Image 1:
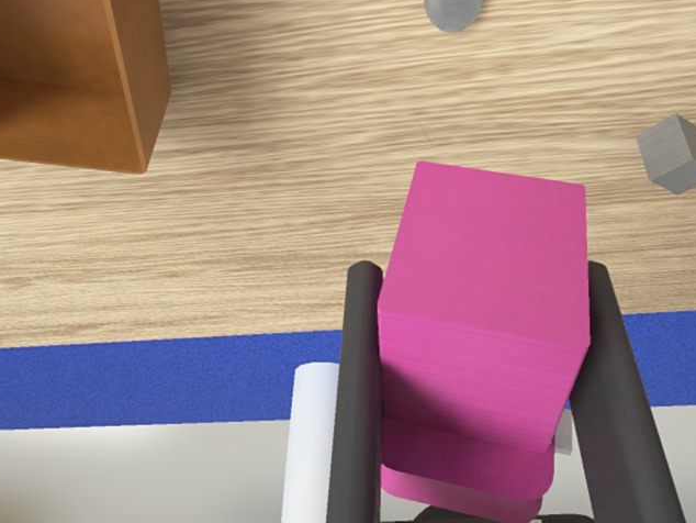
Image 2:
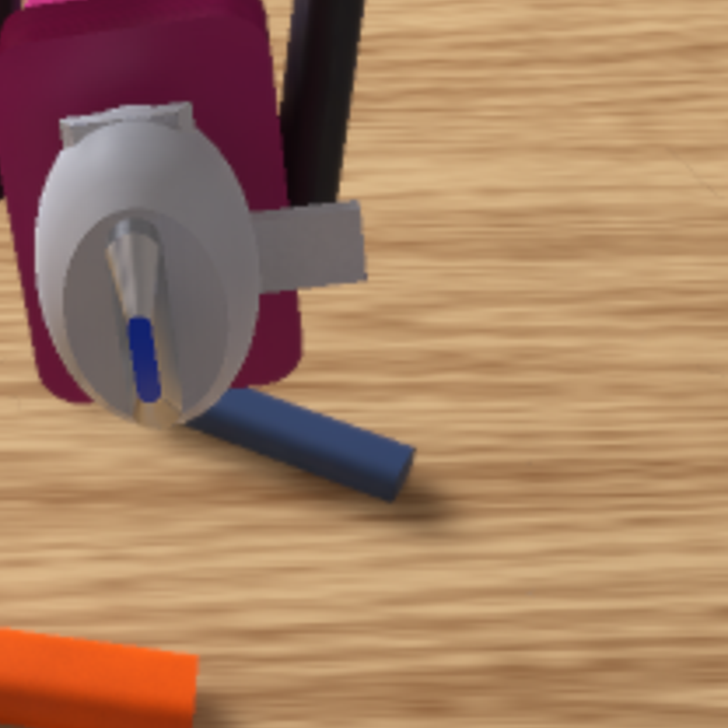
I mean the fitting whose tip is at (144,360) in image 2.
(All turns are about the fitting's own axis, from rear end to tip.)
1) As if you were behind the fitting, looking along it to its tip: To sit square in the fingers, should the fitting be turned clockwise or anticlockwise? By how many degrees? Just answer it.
12 degrees anticlockwise
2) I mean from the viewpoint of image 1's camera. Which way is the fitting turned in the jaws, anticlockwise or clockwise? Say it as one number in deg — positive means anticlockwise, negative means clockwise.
-12
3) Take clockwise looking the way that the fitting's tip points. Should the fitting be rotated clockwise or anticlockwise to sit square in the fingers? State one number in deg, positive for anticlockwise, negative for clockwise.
12
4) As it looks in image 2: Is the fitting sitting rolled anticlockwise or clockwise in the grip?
Anticlockwise
